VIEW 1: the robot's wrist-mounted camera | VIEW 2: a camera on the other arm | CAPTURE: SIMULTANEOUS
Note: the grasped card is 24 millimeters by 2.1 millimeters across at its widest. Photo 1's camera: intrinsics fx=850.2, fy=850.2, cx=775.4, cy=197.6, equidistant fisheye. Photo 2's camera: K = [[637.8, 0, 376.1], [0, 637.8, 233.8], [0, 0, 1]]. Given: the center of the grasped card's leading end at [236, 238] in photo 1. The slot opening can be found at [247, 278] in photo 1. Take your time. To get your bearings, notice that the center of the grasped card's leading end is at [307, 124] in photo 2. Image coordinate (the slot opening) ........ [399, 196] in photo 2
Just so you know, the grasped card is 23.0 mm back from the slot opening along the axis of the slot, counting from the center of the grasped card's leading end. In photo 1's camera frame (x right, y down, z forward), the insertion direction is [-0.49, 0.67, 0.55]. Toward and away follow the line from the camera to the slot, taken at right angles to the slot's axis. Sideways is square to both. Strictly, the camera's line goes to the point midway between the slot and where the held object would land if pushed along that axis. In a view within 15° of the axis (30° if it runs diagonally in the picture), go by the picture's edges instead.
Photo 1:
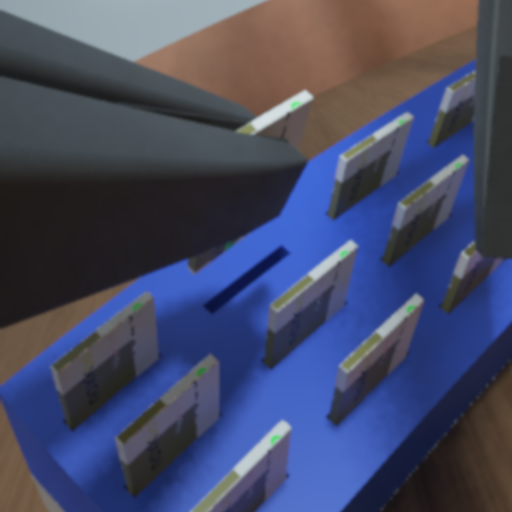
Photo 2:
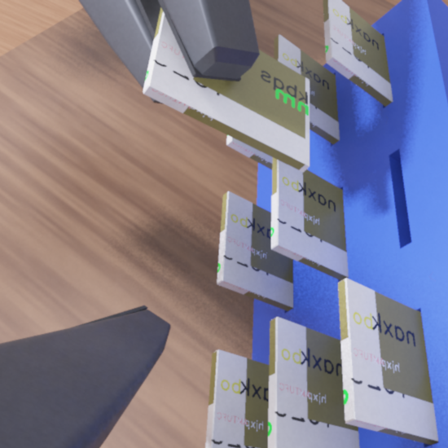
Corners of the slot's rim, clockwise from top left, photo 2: [388, 155], [399, 148], [411, 242], [400, 248]

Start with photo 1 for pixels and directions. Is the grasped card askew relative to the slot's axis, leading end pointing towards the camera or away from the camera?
Away

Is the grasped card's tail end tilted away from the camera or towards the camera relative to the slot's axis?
Towards
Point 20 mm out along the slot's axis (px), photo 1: [253, 216]
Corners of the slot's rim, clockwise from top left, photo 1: [202, 305], [281, 244], [291, 253], [212, 315]

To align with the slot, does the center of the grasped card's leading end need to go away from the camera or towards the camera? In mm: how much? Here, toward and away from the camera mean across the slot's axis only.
Away, 9 mm

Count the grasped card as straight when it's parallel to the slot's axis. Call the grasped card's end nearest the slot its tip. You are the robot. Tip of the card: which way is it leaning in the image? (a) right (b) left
b
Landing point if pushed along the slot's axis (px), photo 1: [231, 309]
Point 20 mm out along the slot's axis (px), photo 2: [331, 154]
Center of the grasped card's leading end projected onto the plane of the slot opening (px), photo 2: [384, 173]
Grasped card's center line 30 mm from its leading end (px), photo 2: [166, 47]
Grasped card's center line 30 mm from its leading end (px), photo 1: [257, 131]

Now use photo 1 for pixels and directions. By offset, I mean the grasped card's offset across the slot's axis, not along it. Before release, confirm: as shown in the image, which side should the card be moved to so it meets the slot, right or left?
Right

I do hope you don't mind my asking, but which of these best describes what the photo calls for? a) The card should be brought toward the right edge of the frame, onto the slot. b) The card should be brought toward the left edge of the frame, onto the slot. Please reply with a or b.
a
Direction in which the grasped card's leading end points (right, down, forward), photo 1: [-0.56, 0.60, 0.57]
